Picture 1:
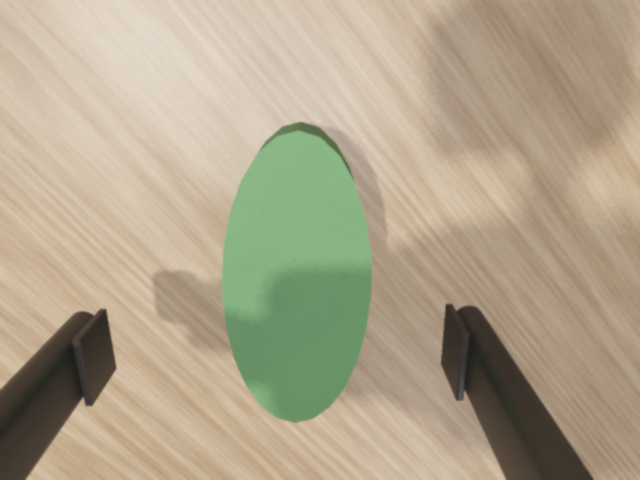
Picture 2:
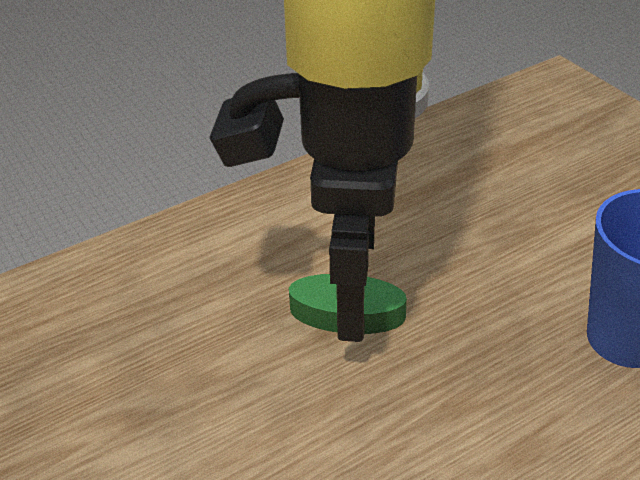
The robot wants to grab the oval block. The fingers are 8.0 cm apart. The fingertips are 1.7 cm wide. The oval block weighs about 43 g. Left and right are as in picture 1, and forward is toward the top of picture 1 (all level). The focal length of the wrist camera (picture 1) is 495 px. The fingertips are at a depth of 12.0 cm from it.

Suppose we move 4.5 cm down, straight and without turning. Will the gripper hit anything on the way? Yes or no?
Yes

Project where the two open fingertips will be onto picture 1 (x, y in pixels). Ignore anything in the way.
(165, 267) and (409, 264)

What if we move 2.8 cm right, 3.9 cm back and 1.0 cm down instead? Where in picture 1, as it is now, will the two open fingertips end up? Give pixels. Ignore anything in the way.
(241, 437) and (518, 433)

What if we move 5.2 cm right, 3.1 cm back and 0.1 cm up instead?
(326, 444) and (630, 440)
